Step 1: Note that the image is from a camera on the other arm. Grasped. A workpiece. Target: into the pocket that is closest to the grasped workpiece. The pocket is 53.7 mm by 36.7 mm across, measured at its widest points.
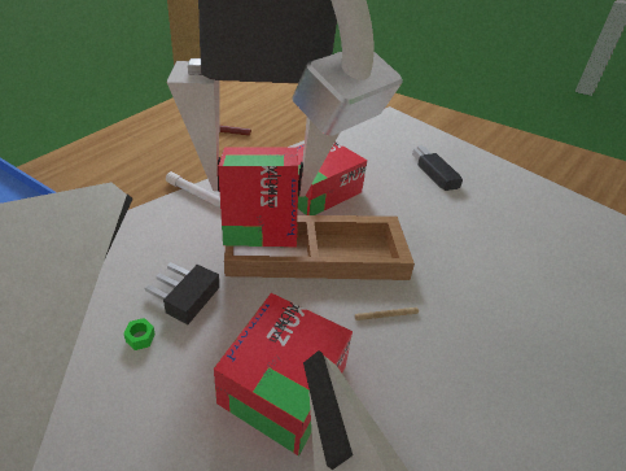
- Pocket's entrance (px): (270, 237)
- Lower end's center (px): (260, 233)
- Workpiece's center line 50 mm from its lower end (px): (259, 169)
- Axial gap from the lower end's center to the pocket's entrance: 5.8 mm
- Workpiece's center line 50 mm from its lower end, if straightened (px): (261, 175)
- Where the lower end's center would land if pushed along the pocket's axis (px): (260, 240)
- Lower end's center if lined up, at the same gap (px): (270, 231)
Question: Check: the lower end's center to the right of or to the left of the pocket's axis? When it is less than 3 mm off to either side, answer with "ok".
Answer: Left
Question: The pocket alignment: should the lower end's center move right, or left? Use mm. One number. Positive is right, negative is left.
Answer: 7.3
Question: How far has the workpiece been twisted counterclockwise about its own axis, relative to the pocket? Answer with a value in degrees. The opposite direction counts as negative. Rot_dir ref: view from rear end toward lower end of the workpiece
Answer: -3
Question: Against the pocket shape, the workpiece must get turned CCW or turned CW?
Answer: CCW
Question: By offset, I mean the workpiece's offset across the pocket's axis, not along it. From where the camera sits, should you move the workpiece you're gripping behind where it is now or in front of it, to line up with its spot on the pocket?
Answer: Behind
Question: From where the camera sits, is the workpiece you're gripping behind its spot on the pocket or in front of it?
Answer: In front
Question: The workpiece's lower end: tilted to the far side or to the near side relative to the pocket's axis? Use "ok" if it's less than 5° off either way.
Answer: Near side
